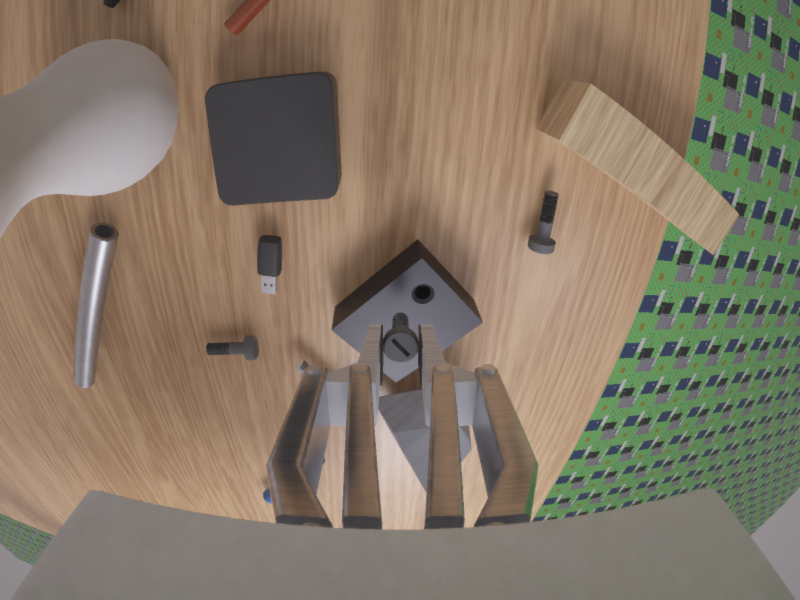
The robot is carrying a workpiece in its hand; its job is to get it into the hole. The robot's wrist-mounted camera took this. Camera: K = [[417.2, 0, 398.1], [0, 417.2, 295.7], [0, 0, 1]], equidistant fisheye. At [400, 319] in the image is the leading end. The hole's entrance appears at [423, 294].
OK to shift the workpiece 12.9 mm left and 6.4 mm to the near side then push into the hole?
Not yet. That move goes the wrong way. Swing the workpiece's back end 13° to the far side, pivoting on its leading end. Shift the workpiece 12.9 mm right and 6.4 mm to the near side. Then slide it straight in.
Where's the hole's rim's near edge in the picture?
[422, 287]
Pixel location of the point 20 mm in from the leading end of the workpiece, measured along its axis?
[400, 335]
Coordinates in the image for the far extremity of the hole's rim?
[423, 301]
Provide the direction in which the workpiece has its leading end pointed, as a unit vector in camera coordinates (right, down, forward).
[0.00, -0.31, 0.95]
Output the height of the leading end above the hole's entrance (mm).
10.3
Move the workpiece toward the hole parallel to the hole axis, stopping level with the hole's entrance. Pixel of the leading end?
[399, 308]
